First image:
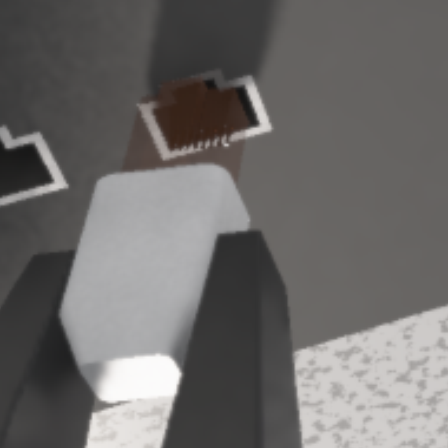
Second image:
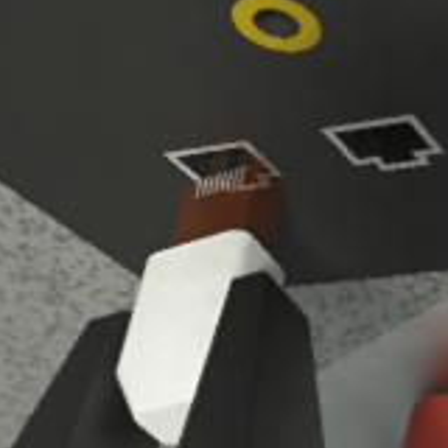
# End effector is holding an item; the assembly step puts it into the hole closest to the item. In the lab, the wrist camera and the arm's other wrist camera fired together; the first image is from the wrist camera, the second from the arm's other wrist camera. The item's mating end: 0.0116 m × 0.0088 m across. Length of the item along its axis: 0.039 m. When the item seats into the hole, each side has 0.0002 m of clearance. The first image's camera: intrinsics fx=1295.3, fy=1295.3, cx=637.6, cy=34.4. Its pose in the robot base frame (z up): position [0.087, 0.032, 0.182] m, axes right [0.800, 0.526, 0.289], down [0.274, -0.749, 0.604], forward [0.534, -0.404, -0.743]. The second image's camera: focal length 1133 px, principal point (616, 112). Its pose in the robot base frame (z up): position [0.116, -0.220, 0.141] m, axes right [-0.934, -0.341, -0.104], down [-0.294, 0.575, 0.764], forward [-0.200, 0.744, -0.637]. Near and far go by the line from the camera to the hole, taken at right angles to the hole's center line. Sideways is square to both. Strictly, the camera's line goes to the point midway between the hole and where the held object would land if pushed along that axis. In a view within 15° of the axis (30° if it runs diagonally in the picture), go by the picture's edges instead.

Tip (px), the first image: (196, 107)
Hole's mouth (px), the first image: (206, 117)
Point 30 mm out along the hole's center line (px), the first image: (210, 276)
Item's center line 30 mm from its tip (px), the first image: (151, 305)
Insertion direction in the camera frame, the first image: [-0.28, -0.54, 0.80]
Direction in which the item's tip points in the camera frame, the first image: [-0.08, -0.68, 0.73]
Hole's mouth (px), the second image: (223, 164)
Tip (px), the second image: (235, 185)
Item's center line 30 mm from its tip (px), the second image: (197, 357)
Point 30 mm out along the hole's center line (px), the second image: (160, 358)
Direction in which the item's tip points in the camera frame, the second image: [-0.08, -0.68, 0.73]
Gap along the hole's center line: 1.7 mm
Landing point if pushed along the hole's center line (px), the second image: (238, 175)
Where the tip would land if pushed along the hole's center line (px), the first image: (196, 100)
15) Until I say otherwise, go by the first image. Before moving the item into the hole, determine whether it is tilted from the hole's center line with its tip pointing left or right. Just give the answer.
Right
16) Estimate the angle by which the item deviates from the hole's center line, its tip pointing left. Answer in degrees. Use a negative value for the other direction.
-10
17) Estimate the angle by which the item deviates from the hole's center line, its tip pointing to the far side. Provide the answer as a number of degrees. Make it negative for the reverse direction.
-11
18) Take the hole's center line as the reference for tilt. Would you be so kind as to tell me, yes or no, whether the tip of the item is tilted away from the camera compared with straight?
No
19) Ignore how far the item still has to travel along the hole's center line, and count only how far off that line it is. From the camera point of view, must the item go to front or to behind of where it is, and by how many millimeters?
To behind, 2.9 mm
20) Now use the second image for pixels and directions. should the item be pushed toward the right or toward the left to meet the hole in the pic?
toward the left
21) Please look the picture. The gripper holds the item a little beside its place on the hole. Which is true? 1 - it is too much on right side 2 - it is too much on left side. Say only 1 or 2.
1
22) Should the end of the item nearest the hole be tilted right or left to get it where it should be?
right
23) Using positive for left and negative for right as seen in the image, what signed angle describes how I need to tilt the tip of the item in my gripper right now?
-4°
